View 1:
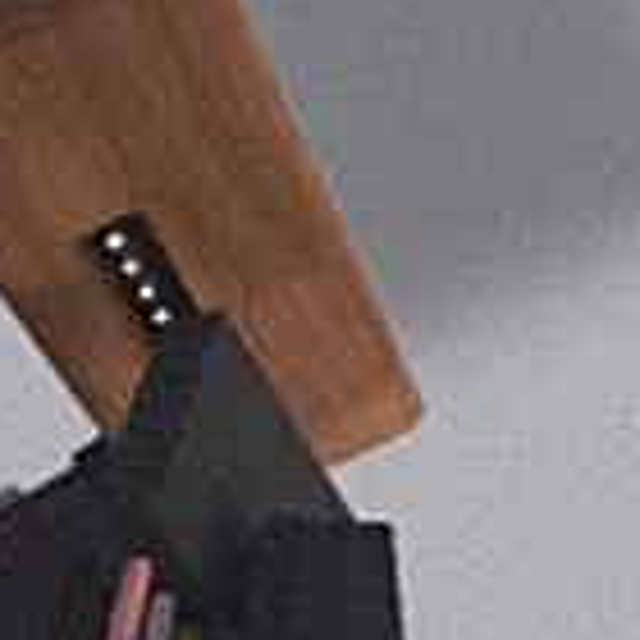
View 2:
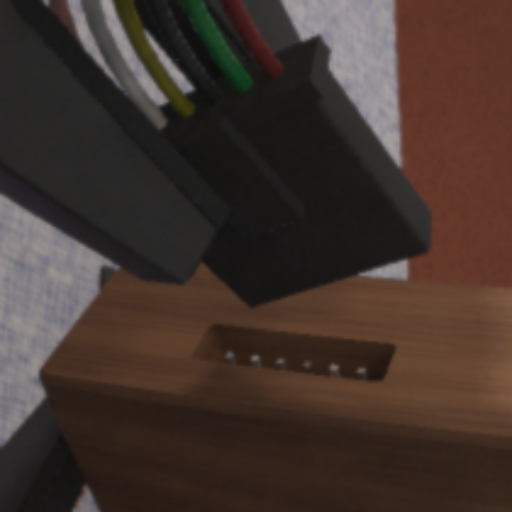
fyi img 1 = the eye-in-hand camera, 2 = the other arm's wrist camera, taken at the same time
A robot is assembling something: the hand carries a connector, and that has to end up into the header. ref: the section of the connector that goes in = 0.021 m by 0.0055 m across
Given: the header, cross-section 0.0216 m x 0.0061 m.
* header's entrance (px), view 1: (158, 318)
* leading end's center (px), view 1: (260, 427)
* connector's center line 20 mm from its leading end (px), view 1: (210, 618)
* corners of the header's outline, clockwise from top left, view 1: (62, 244), (140, 207), (244, 383), (176, 415)
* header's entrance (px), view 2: (291, 351)
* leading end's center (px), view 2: (338, 261)
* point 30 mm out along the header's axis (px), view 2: (245, 82)
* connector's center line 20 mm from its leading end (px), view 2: (221, 128)
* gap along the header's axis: 9.3 mm
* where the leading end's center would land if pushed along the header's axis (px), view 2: (348, 334)
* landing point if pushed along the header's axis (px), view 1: (227, 338)
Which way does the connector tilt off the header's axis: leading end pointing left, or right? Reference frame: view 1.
right
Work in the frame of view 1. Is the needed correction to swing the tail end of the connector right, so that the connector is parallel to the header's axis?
yes
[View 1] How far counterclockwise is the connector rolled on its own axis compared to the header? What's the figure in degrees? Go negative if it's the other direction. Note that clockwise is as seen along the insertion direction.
8
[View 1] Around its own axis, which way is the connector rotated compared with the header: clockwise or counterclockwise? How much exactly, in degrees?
counterclockwise, 8 deg
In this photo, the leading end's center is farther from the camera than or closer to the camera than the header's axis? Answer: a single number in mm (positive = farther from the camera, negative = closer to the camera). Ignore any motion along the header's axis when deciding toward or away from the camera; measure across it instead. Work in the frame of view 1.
4.5
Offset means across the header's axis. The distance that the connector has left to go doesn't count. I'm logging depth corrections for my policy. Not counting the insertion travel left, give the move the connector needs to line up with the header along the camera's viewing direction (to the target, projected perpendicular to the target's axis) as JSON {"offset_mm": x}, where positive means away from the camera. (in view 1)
{"offset_mm": -4.5}
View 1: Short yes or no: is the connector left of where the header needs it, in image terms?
No
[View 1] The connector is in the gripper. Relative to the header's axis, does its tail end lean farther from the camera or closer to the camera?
closer
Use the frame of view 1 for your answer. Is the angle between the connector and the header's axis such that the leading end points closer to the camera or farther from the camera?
farther
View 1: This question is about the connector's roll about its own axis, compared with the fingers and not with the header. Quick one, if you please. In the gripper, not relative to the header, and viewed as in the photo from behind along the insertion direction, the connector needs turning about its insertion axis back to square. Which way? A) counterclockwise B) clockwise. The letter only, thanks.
B
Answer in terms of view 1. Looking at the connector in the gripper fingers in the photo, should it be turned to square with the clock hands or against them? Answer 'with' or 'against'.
with
